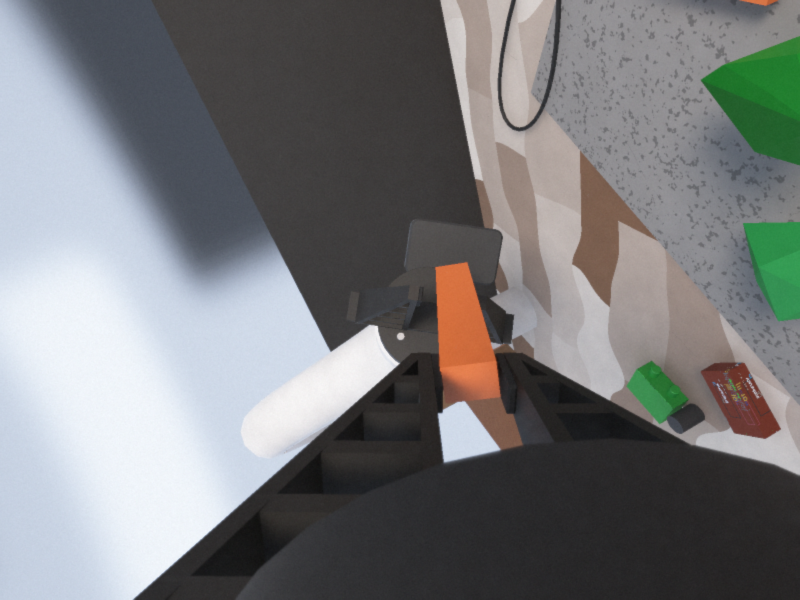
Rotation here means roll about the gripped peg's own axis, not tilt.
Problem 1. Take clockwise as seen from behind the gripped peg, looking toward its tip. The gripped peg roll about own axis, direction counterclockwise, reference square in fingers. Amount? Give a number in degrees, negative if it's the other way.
9
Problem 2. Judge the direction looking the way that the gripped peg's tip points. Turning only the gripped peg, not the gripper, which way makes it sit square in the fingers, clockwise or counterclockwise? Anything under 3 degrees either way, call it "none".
Clockwise
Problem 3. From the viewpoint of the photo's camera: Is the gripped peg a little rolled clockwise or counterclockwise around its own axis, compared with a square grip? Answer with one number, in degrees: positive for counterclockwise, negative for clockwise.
9
